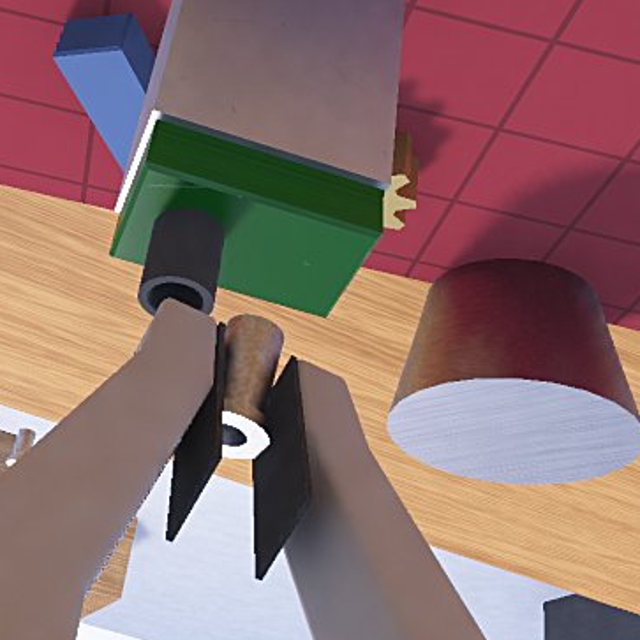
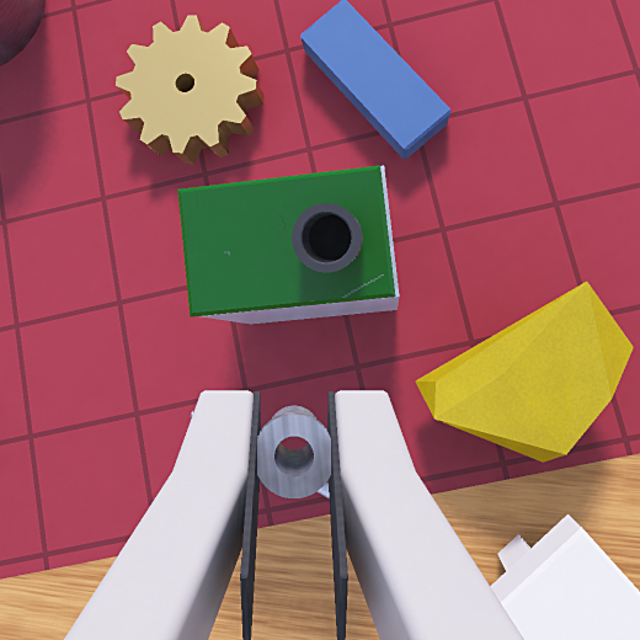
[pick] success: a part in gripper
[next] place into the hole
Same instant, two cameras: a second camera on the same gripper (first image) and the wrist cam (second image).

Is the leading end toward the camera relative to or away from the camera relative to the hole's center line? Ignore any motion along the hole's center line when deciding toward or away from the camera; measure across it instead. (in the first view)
Toward
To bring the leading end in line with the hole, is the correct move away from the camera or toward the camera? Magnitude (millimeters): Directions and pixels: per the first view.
29.9 mm away
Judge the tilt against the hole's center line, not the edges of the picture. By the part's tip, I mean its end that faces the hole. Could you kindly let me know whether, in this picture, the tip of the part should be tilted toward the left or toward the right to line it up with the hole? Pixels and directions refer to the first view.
The tip should be tilted toward the left.
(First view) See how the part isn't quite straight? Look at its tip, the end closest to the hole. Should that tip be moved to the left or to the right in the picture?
Left
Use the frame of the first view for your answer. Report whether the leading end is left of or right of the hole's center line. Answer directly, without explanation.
Right
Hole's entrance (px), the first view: (175,300)
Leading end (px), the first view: (255,332)
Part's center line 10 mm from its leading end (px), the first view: (239,390)
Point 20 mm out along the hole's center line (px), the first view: (157,395)
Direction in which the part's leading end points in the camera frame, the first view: [0.22, -0.66, 0.72]
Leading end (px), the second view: (294,432)
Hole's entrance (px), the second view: (326,237)
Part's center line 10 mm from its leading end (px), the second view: (294,445)
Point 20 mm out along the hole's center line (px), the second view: (318,237)
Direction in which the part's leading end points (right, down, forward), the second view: [0.00, 0.11, 0.99]
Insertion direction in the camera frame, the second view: [0.11, 0.06, 0.99]
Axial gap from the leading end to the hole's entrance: 25.4 mm
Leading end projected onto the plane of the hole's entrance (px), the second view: (308,399)
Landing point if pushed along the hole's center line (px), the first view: (270,204)
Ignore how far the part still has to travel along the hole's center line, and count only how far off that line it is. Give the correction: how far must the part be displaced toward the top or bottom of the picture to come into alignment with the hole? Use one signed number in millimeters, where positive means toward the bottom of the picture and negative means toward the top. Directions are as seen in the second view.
-32.6 mm
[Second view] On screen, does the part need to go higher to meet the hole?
Yes
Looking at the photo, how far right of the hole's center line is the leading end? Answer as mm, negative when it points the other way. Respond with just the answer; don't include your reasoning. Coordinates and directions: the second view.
-3.7
